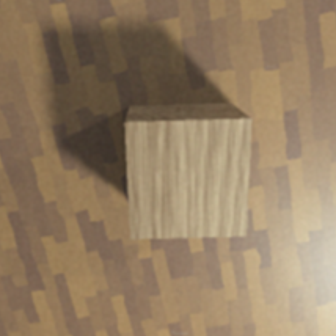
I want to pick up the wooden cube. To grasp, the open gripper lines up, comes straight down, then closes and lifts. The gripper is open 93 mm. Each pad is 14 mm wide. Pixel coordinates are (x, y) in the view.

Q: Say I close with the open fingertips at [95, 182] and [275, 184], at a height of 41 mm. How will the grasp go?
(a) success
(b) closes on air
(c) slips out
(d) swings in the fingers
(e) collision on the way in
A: a
